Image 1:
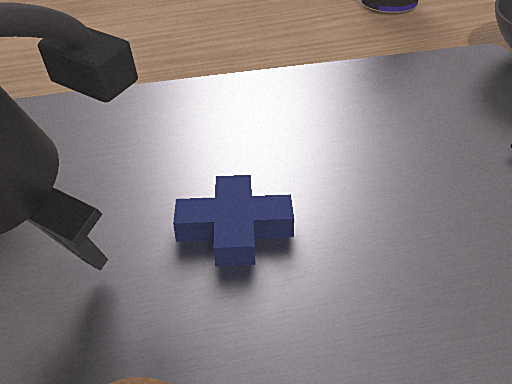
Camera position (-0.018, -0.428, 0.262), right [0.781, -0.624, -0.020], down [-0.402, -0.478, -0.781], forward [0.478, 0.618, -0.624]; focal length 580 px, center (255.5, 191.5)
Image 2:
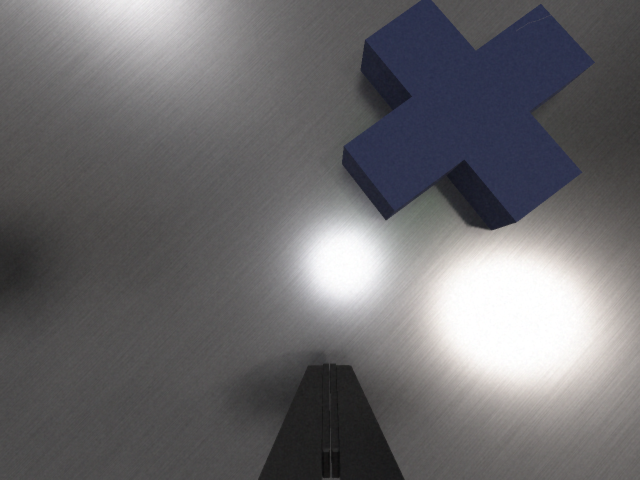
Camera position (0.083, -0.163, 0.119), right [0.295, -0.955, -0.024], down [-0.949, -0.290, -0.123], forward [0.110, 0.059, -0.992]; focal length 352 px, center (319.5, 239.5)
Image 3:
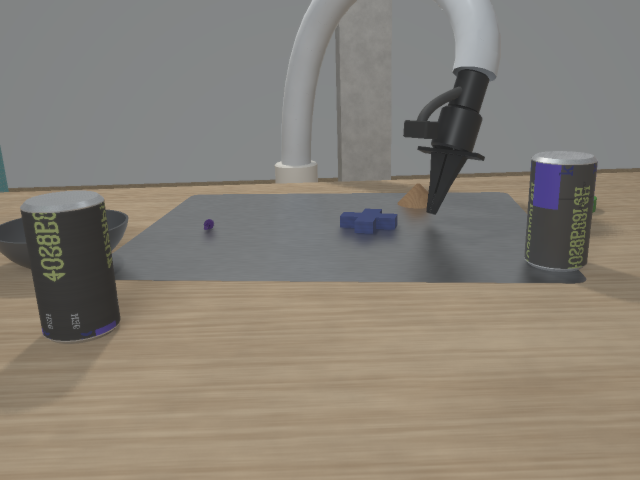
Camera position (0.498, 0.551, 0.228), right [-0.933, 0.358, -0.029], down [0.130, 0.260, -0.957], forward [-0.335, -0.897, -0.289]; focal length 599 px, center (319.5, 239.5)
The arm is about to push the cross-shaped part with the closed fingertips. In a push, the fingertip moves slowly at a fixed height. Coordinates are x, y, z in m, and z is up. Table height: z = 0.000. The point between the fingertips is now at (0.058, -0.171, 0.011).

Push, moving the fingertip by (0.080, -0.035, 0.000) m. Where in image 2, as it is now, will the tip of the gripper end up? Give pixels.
(512, 156)

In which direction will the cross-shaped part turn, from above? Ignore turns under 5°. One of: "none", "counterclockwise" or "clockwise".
counterclockwise
